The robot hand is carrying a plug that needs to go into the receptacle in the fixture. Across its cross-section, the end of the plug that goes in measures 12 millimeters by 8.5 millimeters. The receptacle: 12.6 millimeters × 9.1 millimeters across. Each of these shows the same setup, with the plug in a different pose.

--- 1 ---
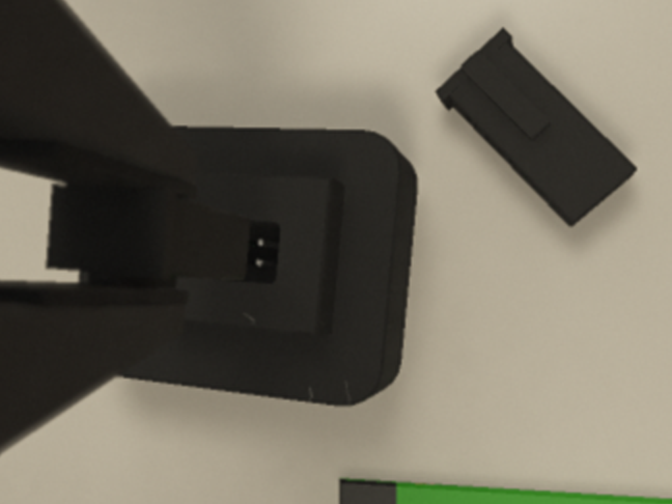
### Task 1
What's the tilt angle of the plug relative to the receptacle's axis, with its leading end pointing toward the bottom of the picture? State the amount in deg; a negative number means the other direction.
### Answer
0
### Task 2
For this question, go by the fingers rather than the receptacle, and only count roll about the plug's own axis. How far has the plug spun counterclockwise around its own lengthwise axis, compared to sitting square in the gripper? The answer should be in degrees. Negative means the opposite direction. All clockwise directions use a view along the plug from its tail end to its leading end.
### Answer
0
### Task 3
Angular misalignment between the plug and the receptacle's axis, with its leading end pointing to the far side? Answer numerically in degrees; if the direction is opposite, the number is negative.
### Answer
0
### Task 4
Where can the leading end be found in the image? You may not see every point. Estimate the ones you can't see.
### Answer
(206,245)

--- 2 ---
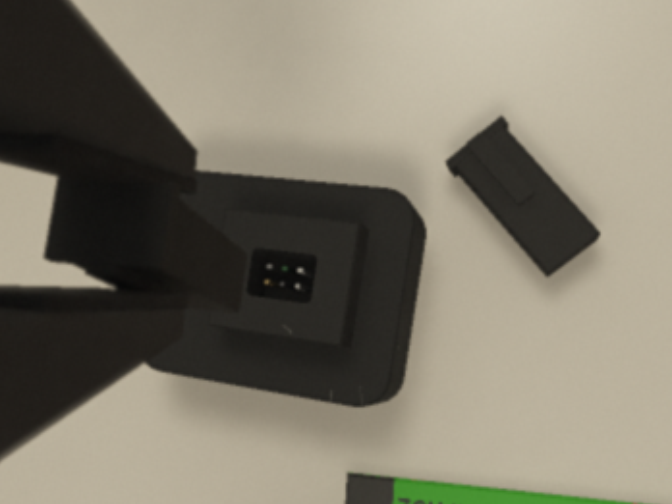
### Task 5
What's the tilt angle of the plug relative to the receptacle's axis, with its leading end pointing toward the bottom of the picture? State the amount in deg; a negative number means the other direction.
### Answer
6
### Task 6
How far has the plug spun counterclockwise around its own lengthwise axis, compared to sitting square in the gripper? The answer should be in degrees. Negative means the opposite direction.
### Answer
0
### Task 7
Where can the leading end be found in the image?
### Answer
(201,278)

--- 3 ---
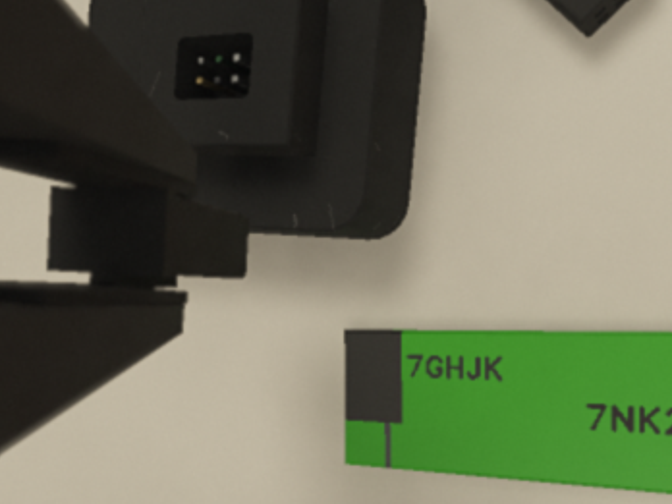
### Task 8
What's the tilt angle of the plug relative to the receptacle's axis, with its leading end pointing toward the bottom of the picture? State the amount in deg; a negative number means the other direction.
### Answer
3
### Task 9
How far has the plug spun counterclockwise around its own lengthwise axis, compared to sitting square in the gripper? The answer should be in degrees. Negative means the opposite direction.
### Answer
2
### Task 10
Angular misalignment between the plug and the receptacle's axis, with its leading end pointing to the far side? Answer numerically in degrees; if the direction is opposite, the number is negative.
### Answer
10
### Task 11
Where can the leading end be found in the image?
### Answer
(206,245)
